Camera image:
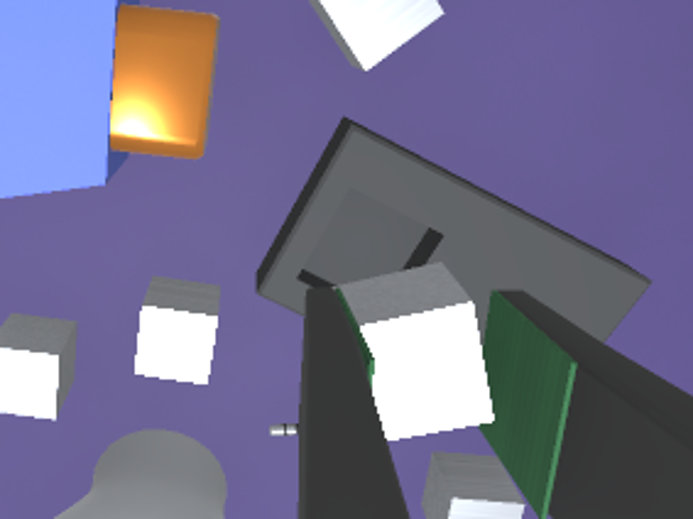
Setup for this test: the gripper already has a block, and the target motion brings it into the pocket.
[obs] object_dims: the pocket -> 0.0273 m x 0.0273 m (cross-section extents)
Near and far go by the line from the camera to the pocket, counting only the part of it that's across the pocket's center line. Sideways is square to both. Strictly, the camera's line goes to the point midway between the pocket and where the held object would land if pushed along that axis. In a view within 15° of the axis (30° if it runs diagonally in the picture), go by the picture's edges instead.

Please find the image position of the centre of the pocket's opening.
[368, 257]
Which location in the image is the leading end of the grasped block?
[395, 325]
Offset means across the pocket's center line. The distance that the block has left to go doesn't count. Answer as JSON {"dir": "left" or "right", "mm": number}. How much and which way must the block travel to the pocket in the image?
{"dir": "right", "mm": 1}
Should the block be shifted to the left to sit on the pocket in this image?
No
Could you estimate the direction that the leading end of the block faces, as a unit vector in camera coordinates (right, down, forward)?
[0.13, -0.31, 0.94]
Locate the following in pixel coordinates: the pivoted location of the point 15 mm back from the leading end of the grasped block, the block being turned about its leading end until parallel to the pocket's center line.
[412, 360]
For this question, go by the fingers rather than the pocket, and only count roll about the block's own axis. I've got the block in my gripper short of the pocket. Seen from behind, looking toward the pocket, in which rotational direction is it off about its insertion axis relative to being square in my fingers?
Counter-clockwise
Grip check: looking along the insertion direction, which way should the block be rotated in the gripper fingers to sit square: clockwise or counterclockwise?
Clockwise
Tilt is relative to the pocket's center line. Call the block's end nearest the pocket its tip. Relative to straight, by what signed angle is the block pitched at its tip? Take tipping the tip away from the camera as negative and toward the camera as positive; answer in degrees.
-5°
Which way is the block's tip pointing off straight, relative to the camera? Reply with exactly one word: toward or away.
away
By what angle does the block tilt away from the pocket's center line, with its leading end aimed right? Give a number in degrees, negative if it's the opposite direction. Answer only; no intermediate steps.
1
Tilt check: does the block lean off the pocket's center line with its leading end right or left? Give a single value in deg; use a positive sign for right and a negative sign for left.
1
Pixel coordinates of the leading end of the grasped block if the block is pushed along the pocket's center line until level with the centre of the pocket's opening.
[354, 241]
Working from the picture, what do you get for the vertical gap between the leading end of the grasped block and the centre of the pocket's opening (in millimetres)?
56
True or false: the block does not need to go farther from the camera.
False
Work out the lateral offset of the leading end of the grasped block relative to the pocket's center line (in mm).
6
